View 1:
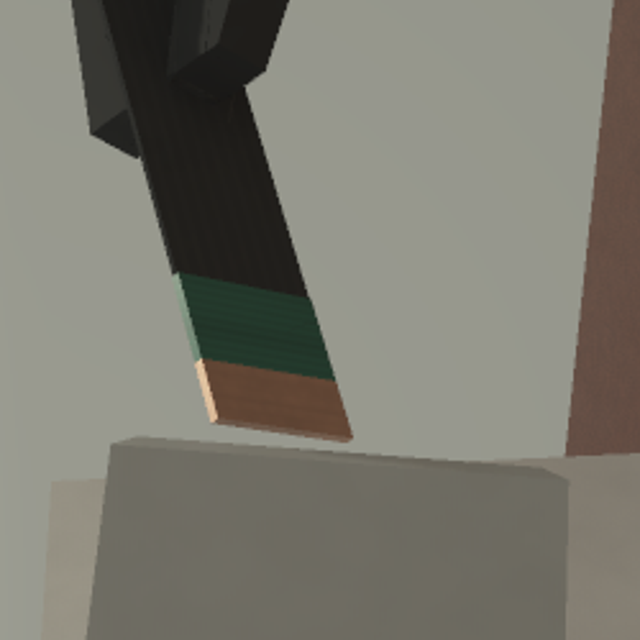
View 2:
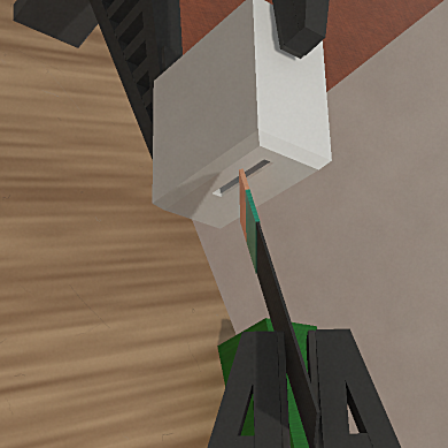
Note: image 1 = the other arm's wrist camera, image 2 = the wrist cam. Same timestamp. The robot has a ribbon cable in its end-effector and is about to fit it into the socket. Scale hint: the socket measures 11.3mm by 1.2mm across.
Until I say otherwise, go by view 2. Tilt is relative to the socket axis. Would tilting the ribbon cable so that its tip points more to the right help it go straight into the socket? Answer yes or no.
yes
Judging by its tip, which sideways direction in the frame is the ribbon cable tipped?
Left
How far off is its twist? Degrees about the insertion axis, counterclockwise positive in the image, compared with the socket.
+38
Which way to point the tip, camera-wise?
Toward the camera.
